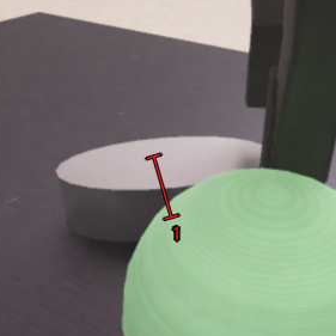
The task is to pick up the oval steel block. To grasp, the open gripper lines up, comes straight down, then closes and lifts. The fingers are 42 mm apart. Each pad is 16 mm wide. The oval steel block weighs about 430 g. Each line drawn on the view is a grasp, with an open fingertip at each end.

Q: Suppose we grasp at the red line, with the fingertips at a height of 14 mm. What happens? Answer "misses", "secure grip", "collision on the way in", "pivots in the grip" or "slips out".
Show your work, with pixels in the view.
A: Open fingertips: [153, 156] and [171, 217]
Way in: clear.
The fingers overlap it by 10 mm from their tips.
Width at the pads: 35 mm
Once gripped, the pads press on it head-on.
Weight: about 430 g
Center of mass: [169, 186], 3 mm horizontally from the middle of where it's gripped
The pads can hold that.
Answer: secure grip
